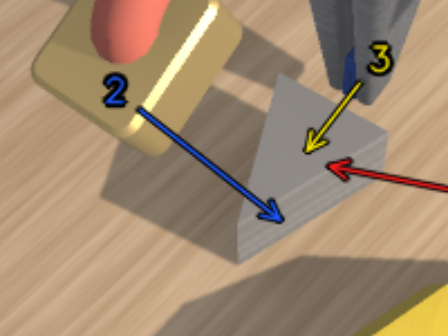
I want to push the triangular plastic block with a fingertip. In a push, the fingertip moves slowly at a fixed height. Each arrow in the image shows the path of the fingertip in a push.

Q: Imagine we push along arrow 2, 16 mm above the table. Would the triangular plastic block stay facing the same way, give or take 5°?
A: No.
